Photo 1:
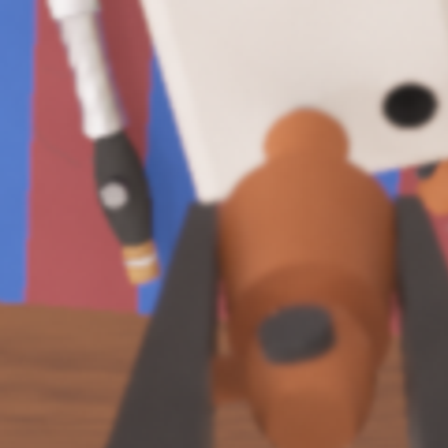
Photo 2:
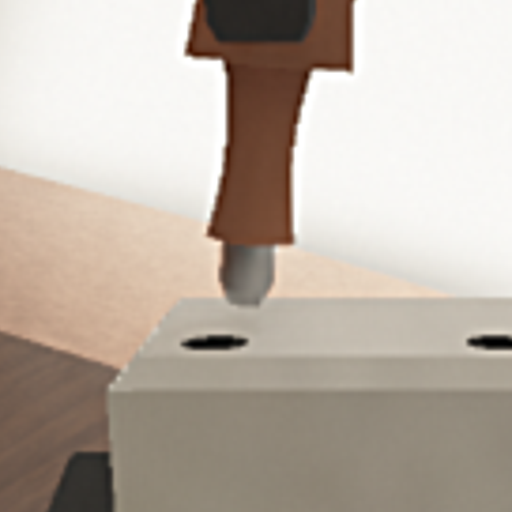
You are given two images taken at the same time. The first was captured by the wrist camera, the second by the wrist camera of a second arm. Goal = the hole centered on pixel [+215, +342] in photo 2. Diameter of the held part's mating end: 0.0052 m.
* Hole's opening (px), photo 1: [409, 106]
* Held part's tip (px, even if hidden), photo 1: [306, 119]
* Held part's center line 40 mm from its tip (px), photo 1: [309, 349]
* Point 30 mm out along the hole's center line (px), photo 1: [434, 300]
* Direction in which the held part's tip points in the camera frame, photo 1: [-0.02, -0.43, 0.90]
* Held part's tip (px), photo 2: [244, 303]
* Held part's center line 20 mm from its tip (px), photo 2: [265, 87]
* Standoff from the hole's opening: 1 mm
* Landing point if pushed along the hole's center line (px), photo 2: [244, 318]
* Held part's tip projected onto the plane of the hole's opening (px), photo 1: [305, 111]
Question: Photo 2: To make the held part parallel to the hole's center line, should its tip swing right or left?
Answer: Right
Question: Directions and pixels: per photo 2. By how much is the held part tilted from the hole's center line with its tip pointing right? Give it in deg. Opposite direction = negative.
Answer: -7
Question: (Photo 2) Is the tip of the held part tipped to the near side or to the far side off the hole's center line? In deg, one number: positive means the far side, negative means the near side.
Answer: 1
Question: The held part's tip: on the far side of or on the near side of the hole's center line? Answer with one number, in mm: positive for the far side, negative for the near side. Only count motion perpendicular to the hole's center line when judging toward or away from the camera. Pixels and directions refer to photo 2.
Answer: 10
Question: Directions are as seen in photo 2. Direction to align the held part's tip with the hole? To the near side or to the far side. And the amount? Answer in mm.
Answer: Near side, 10 mm
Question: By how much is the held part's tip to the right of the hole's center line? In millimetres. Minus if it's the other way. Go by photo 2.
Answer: 3
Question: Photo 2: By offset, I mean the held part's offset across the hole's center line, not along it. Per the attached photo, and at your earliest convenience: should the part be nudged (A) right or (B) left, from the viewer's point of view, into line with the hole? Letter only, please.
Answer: B
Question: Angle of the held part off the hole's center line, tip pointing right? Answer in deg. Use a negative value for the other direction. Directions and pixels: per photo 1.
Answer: 0
